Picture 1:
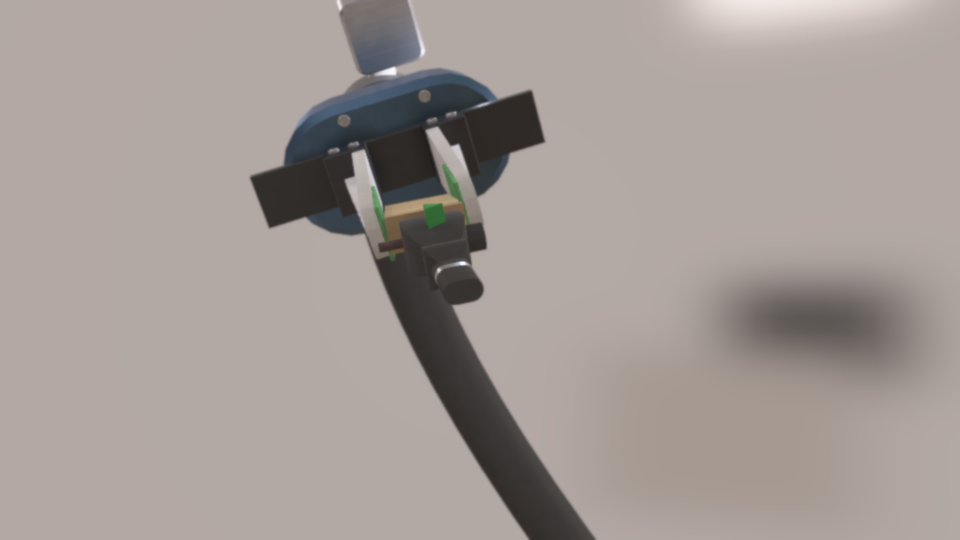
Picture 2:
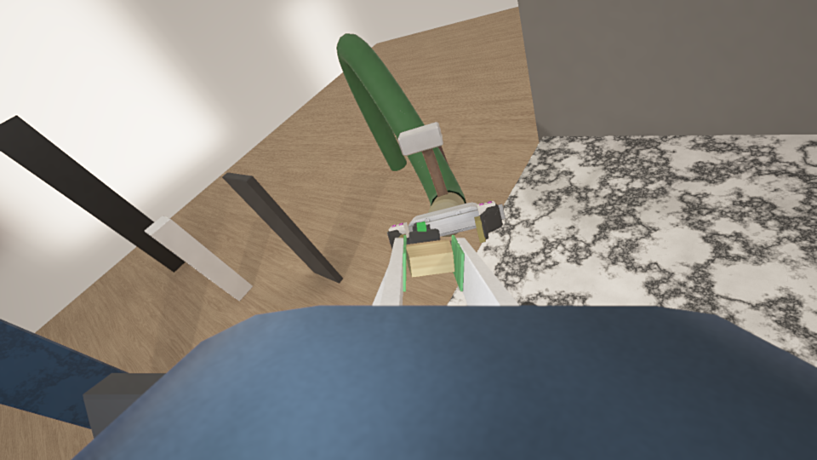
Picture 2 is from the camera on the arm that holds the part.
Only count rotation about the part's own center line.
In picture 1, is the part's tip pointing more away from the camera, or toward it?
toward

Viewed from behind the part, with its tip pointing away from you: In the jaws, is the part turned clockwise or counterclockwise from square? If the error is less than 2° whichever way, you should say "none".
counterclockwise

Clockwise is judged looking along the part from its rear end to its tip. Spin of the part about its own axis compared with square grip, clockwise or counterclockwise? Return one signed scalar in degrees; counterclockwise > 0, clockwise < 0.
7

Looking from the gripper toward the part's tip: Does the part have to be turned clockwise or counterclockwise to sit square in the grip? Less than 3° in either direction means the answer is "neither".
clockwise
